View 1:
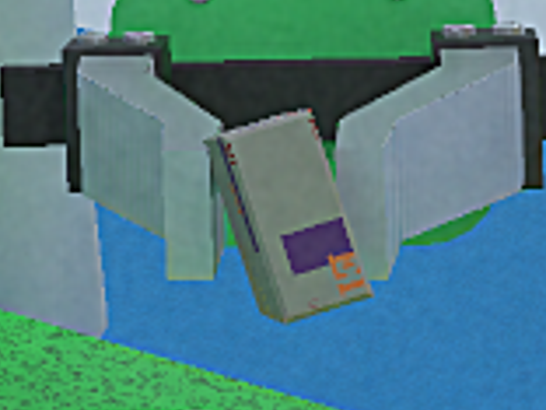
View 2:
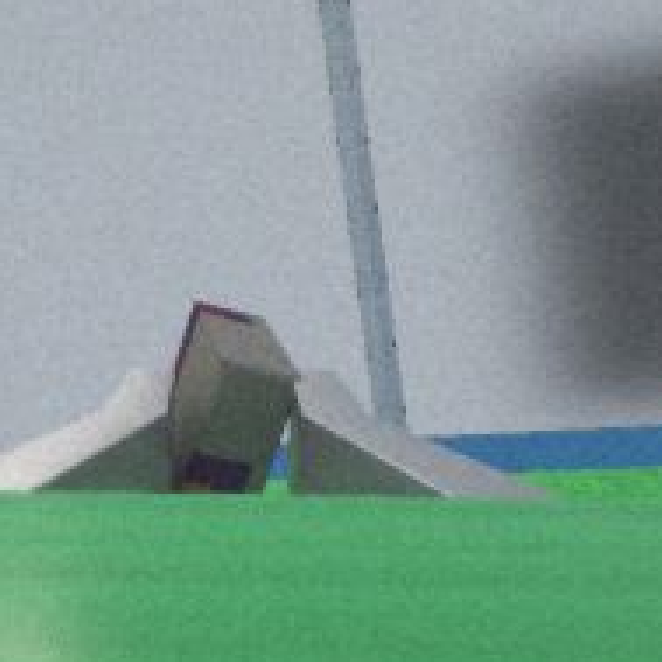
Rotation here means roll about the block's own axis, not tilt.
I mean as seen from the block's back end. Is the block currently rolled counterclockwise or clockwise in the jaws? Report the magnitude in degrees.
17 degrees clockwise
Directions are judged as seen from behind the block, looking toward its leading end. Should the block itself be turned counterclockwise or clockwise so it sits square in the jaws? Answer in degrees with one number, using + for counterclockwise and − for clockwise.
17
